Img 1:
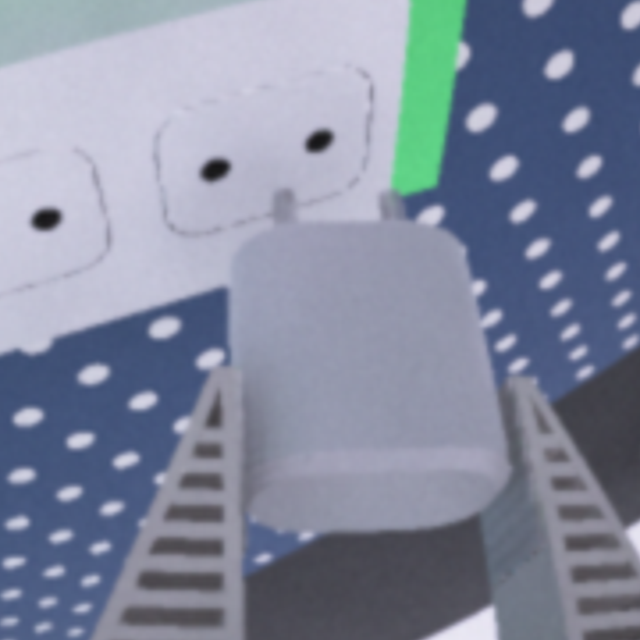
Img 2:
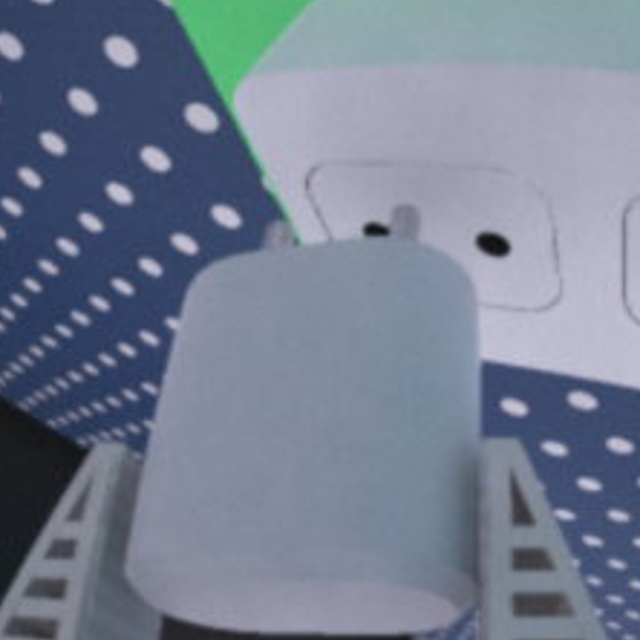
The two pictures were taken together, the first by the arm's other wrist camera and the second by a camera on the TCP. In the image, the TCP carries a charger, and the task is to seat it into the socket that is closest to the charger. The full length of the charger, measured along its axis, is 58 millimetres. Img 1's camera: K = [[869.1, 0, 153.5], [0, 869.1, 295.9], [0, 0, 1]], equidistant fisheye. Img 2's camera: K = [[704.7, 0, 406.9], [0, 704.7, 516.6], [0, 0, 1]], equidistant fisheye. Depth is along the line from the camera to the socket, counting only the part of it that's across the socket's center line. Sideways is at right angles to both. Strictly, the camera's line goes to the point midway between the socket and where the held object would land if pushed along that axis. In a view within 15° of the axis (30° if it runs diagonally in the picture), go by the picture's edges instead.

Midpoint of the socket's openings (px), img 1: [268, 155]
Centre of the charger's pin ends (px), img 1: [336, 194]
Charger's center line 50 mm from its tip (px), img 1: [370, 452]
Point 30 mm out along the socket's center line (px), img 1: [339, 286]
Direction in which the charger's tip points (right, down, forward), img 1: [0.03, -0.80, 0.60]
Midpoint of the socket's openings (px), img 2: [434, 238]
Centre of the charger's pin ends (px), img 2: [342, 220]
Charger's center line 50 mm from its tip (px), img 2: [301, 540]
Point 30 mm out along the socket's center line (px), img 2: [362, 398]
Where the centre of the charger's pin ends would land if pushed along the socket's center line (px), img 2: [356, 195]
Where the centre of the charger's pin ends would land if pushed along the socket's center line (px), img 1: [324, 174]
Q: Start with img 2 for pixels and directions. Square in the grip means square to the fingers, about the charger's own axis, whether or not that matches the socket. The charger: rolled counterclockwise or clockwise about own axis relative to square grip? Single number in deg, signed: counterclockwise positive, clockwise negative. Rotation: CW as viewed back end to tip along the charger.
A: 6
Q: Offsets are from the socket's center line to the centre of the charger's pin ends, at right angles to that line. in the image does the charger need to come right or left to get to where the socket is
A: right
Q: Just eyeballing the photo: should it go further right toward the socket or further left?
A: It should go further right.
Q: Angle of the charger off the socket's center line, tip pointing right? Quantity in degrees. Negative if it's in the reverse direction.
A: -15
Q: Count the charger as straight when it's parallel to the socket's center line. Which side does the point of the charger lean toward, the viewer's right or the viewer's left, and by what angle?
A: The viewer's left, 15°
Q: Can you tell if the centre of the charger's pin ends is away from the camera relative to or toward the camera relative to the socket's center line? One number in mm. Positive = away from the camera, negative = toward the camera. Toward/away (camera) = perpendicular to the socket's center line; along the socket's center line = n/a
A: -1.3
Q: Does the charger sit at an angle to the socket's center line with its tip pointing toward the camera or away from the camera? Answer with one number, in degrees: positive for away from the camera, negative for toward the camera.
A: 10
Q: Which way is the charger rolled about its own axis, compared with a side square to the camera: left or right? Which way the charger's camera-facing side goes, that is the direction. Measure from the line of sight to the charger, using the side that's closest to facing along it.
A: Left
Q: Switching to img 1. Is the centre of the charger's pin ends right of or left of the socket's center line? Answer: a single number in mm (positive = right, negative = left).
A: 6.9
